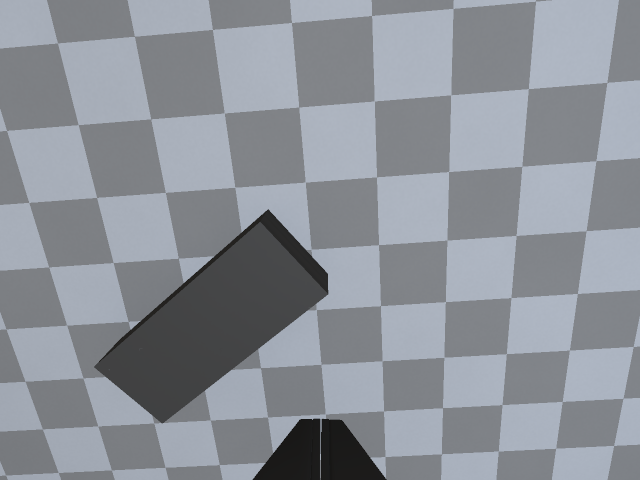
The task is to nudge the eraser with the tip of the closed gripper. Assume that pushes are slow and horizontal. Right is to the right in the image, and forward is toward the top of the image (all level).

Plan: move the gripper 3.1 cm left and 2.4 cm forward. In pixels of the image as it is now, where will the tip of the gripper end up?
[203, 352]

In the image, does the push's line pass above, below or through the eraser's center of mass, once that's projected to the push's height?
Below it

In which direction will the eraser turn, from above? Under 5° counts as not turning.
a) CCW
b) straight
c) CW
c

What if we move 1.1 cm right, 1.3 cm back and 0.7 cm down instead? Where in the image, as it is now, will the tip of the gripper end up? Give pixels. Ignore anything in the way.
[358, 444]

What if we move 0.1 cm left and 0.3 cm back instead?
[317, 434]
